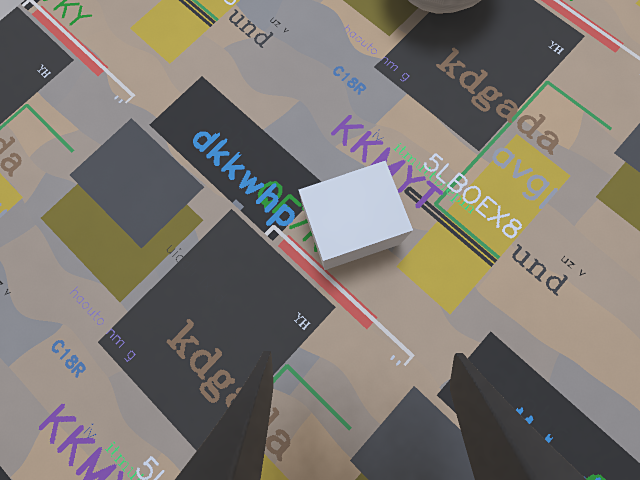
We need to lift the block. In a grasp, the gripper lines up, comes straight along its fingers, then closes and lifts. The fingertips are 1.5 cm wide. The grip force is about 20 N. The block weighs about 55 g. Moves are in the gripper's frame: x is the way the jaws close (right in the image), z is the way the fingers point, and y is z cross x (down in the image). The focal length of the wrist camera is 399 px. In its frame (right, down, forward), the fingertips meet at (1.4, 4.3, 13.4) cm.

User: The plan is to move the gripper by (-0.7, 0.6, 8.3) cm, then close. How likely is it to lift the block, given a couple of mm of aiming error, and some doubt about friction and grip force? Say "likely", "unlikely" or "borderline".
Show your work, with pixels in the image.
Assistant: Open fingertips: (281, 269) and (394, 270)
Their height above the table: 1.1 cm
Way in: clear.
The fingers overlap it by 0.7 cm from their tips.
They meet a corner or a slope.
That's too steep for friction to hold.
Answer: unlikely
